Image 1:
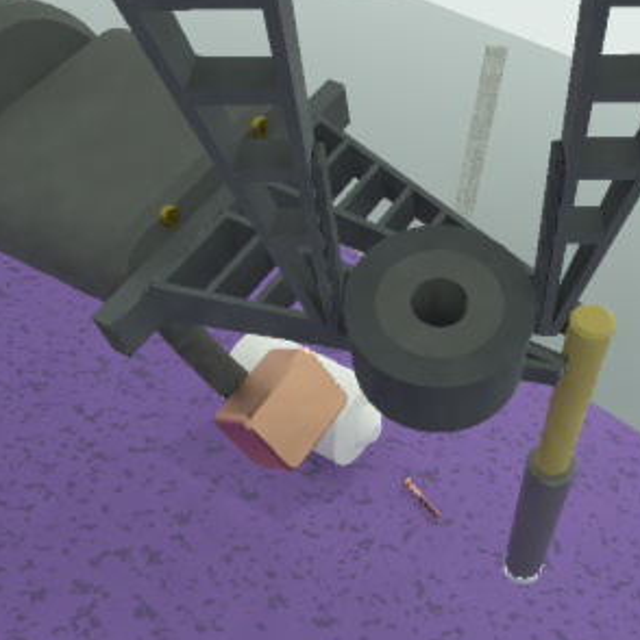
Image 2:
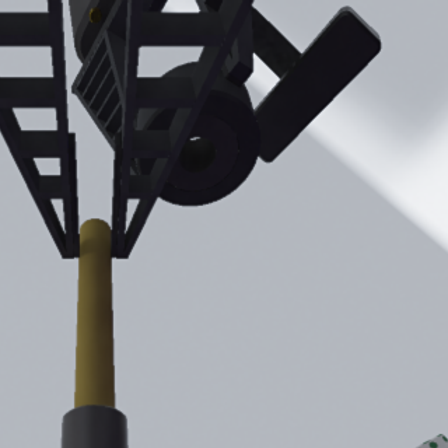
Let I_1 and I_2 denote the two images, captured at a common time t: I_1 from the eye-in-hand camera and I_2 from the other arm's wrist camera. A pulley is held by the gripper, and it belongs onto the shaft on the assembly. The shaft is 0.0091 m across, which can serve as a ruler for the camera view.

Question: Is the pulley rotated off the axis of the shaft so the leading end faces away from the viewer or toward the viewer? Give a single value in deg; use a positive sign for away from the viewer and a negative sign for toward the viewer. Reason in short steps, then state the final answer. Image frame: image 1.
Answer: If it were straight, the pulley would be seen about 36° from end-on
It's seen about 31° from end-on
Its back end leans 36 - 31 = 5° toward the viewer, so its leading end points away from the viewer
=> +5

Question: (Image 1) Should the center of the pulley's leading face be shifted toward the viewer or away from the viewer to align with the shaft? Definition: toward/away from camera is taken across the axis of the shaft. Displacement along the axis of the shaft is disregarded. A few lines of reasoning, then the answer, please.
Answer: Image 1: leading end at (438, 358), shaft at (593, 318)
Image 2: leading end at (197, 155), shaft at (95, 228)
Let g be the gap along the axis, d the offset away from image 1's camera, and s the offset to the right in image 1
s ≈ -28.3 mm
In image 1 it looks -13.6 mm out along the axis: 0.65 g + 0.75 d + 0.11 s = -13.6
In image 2 it looks 26.3 mm across the axis (right is positive): -0.94 d - 0.34 s = 26.3
Solving: g = 4.3 mm, d = -17.7 mm
=> Away
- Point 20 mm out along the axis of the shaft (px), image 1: (614, 244)
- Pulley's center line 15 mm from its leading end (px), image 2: (193, 127)
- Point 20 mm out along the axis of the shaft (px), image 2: (95, 185)
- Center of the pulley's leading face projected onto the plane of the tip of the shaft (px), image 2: (199, 165)
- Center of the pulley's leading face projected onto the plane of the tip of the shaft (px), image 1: (438, 371)
